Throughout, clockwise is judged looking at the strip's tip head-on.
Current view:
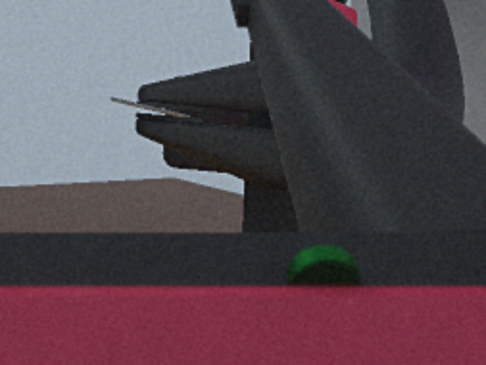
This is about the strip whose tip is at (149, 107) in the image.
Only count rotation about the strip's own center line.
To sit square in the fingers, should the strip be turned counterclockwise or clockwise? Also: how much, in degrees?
Counterclockwise, 8.6°
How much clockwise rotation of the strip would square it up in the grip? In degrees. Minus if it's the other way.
-8.6
